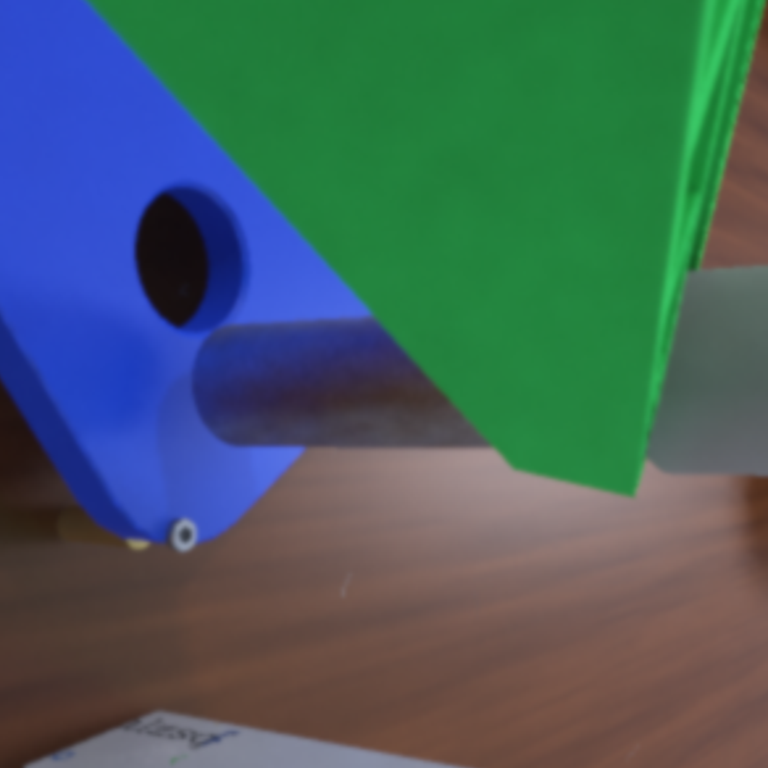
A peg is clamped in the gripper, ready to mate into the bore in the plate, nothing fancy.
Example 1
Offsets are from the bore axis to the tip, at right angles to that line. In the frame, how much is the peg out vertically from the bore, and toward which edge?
16 mm, toward the bottom edge

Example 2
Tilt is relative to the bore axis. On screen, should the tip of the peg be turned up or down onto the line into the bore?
up

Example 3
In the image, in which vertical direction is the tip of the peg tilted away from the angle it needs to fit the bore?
Down

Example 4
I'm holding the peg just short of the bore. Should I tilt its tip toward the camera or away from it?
Toward the camera.

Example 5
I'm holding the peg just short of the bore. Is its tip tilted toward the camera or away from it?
Away from the camera.
